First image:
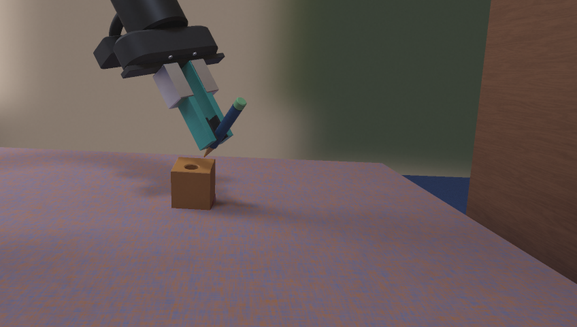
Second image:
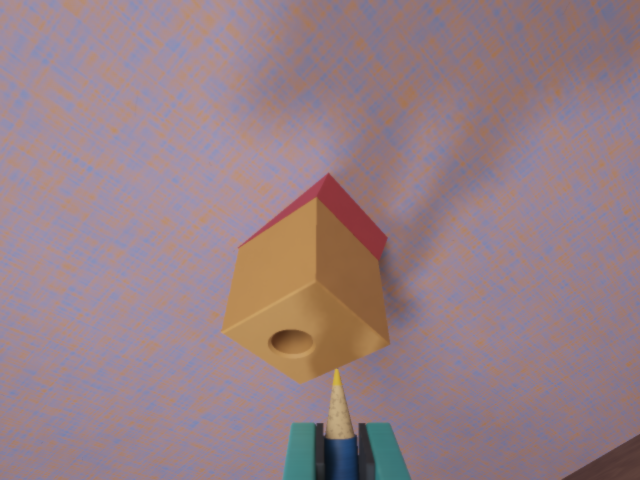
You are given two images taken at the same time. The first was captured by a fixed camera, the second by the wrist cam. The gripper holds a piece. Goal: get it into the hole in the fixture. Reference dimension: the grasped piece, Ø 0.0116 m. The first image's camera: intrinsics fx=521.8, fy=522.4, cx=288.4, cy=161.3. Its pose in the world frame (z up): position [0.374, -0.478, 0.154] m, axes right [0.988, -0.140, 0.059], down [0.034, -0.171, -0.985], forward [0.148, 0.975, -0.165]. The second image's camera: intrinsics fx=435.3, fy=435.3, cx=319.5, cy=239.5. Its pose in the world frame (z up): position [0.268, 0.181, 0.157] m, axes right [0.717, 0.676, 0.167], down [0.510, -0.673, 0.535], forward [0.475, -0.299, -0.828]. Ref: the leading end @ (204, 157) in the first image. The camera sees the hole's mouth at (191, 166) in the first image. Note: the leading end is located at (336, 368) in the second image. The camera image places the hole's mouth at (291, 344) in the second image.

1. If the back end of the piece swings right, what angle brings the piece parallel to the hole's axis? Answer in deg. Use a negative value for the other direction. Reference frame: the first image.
-24

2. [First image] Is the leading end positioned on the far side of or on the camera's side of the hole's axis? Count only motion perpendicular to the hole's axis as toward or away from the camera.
far side

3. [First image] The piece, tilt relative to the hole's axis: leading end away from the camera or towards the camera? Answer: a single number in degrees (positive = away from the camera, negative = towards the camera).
26

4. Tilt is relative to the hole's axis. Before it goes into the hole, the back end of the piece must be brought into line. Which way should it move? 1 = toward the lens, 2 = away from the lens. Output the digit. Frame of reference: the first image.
2
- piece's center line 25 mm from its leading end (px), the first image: (213, 142)
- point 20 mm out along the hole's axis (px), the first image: (191, 149)
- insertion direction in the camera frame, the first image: [-0.06, 0.93, 0.37]
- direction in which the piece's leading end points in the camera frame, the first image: [-0.52, 0.61, 0.60]
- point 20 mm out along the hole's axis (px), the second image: (288, 396)
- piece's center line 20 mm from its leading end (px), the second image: (339, 430)
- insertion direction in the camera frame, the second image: [0.00, -0.65, 0.76]
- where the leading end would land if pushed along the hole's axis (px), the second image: (336, 349)
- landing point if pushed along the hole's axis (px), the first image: (204, 163)

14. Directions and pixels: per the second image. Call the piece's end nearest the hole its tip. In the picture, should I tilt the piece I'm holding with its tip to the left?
No

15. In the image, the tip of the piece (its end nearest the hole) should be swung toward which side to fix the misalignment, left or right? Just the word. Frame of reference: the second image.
right
